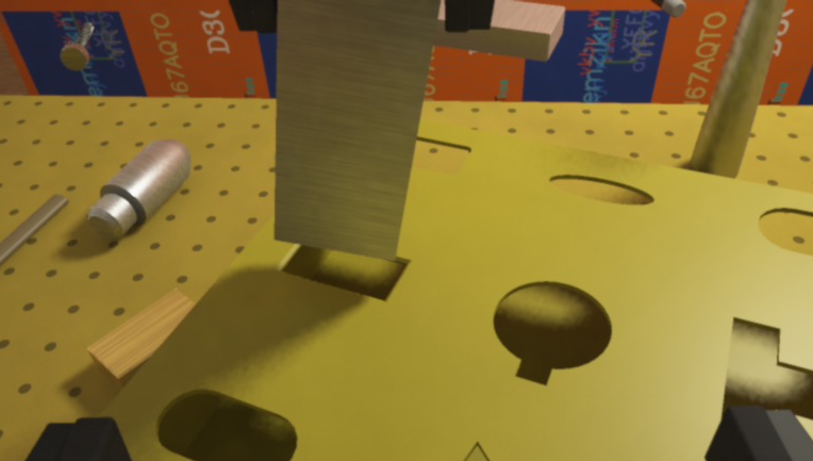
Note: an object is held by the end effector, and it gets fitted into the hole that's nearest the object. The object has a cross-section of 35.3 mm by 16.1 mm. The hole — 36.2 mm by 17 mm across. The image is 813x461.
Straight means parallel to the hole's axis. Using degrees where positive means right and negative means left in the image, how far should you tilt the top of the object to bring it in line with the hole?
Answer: -11°

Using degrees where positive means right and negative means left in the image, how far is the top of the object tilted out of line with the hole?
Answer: 11°

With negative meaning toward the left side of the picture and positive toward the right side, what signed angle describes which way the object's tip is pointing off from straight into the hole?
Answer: -11°

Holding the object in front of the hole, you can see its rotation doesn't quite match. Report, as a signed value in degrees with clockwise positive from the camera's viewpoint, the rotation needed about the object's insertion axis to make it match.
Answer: +17 degrees
